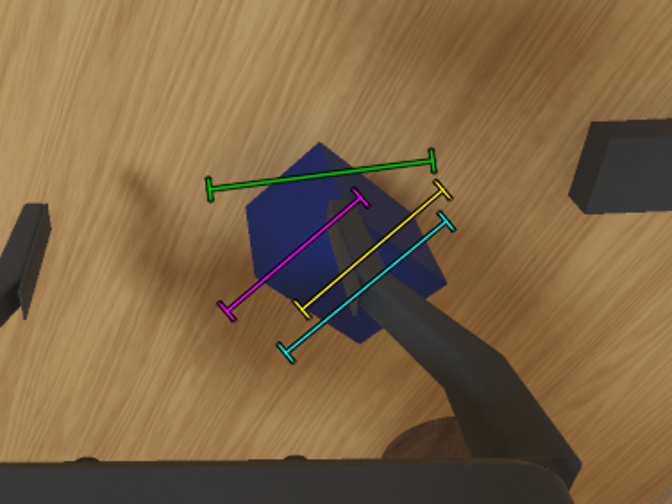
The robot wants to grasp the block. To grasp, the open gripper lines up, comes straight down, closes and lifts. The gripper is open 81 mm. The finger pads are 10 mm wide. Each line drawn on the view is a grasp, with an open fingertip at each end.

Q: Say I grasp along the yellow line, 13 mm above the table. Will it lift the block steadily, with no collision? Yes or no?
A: Yes
